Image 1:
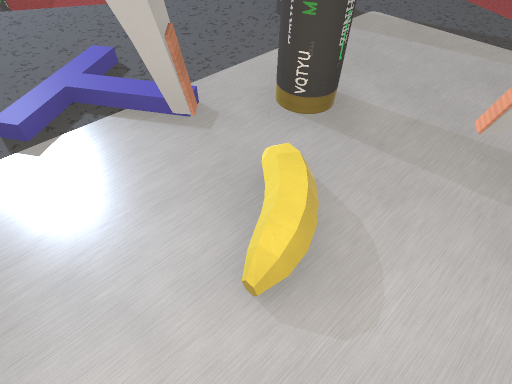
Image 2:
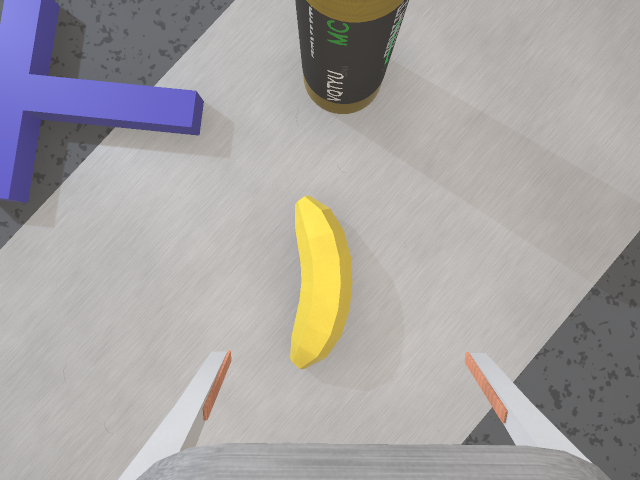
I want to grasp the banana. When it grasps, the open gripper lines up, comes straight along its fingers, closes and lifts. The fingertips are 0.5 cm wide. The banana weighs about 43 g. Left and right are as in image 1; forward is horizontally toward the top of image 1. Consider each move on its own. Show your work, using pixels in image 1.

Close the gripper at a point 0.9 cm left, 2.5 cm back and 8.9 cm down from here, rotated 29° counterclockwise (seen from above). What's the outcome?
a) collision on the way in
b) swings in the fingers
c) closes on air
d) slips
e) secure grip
Open fingertips: (196, 345) and (364, 272)
Their height above the table: -0.6 cm
Way in: a finger hits the table at (373, 272).
Answer: a

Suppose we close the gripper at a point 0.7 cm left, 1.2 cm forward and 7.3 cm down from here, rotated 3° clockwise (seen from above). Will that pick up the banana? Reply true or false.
Open fingertips: (205, 213) and (377, 235)
Their height above the table: 1.0 cm
Way in: clear.
The fingers overlap it by 1.7 cm from their tips.
Width at the pads: 2.9 cm
Once gripped, the pads press on it about 5° from head-on.
Weight: about 43 g
Center of mass: (284, 201)
The pads can hold that.
Answer: true
